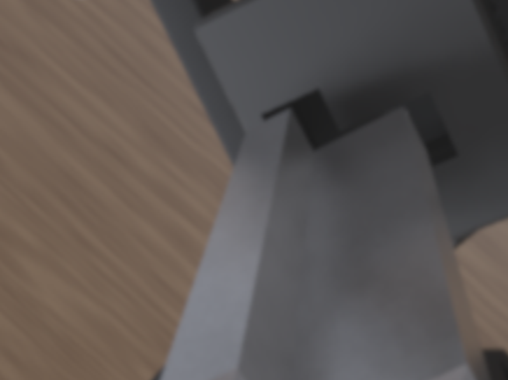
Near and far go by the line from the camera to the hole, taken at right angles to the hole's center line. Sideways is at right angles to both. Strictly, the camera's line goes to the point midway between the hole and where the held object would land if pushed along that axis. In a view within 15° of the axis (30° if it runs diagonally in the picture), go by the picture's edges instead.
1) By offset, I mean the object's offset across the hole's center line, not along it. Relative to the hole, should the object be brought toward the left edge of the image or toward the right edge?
It should be brought toward the right edge.
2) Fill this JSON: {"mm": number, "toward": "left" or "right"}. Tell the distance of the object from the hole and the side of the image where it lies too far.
{"mm": 2.8, "toward": "left"}
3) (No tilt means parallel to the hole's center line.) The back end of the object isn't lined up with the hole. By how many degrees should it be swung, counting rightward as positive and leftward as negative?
-8.2°
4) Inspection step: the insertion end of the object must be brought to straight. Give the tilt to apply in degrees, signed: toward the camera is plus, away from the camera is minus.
7.0°
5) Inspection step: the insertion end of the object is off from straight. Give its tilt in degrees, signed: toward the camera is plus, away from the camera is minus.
-7.0°
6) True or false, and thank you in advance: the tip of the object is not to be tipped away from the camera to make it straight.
True
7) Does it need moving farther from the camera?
No.
